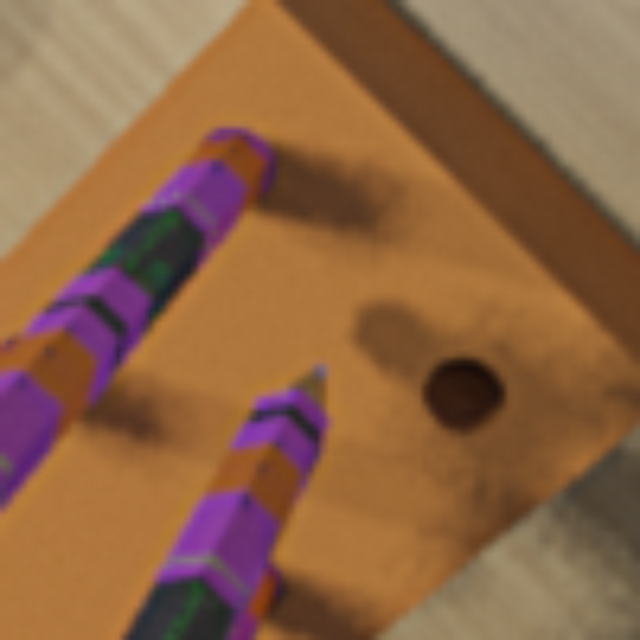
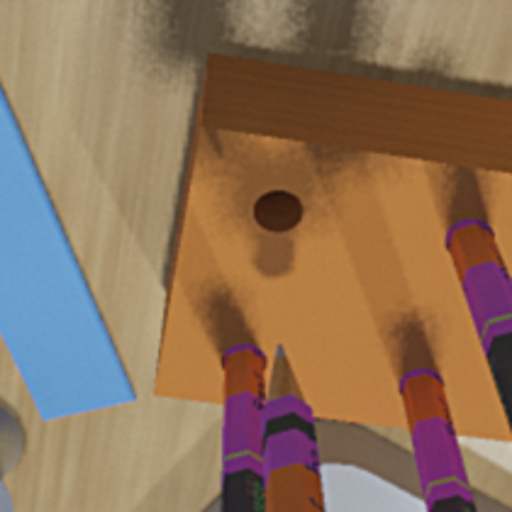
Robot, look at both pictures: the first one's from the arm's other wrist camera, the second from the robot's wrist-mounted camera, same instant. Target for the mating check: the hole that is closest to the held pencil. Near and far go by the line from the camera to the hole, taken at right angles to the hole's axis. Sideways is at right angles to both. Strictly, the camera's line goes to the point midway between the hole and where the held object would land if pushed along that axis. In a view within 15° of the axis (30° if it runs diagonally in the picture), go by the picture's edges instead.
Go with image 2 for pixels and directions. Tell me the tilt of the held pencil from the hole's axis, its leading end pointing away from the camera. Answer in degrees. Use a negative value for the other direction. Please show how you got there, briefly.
If it were straight, the held pencil would be seen about 43° from end-on
It's seen about 41° from end-on
Its back end leans 43 - 41 = 2° nearer to the camera, so its leading end points further from the camera
So: 2

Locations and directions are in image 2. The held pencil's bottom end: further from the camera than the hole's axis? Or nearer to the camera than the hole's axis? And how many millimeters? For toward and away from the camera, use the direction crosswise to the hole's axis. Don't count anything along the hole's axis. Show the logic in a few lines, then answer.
Image 2: leading end at (279, 345), hole at (278, 211)
Image 1: leading end at (321, 368), hole at (464, 395)
Let g be the gap along the axis, d the offset away from image 2's camera, and s the offset to the right in image 2
s ≈ -0.9 mm
In image 2 it looks 19.1 mm out along the axis: 0.57 g + 0.82 d = 19.1
In image 1 it looks -12.6 mm across the axis (right is positive): -0.98 d - 0.19 s = -12.6
Solving: g = 14.8 mm, d = 13.0 mm
So: further, 13.0 mm

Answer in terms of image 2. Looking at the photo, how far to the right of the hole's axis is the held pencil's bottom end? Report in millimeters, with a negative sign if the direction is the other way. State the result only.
-0.9
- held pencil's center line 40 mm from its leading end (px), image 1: (214, 568)
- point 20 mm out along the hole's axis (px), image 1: (430, 475)
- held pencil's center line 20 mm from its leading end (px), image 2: (290, 457)
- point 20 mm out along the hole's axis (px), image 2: (283, 297)
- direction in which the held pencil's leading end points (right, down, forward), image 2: [-0.03, -0.37, 0.93]
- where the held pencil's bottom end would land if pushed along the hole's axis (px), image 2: (276, 279)
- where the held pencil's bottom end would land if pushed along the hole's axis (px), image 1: (353, 315)
